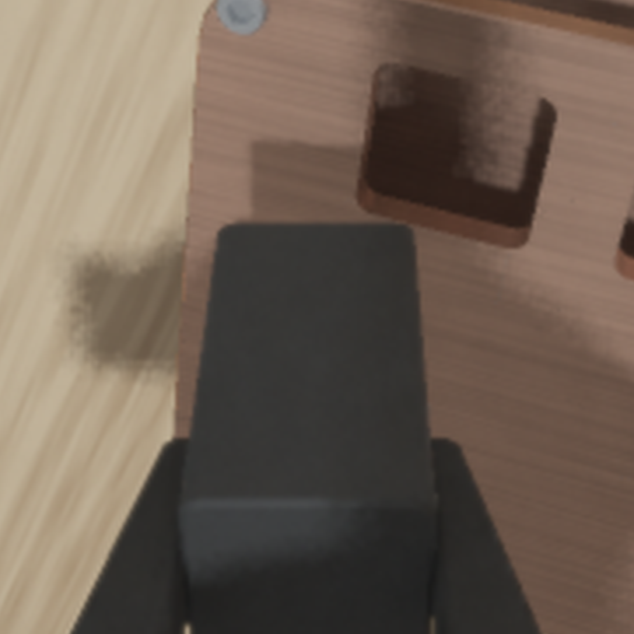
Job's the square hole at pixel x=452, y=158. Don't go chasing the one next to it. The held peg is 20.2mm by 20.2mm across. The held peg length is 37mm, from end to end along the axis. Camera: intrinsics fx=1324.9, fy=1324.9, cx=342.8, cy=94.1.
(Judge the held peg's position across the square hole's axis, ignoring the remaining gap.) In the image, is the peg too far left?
Yes
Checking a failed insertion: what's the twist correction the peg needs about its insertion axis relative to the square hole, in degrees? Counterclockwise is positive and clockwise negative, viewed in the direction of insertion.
-7°
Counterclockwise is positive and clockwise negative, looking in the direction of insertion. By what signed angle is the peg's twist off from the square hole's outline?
+7°
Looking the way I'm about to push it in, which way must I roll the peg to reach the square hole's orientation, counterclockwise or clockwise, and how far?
Clockwise, 7°.
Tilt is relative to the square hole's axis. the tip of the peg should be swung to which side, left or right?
right
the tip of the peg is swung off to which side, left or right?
left
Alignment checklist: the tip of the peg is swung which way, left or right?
left
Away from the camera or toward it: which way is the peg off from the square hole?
away
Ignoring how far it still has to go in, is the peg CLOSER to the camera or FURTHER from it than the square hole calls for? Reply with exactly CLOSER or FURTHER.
FURTHER
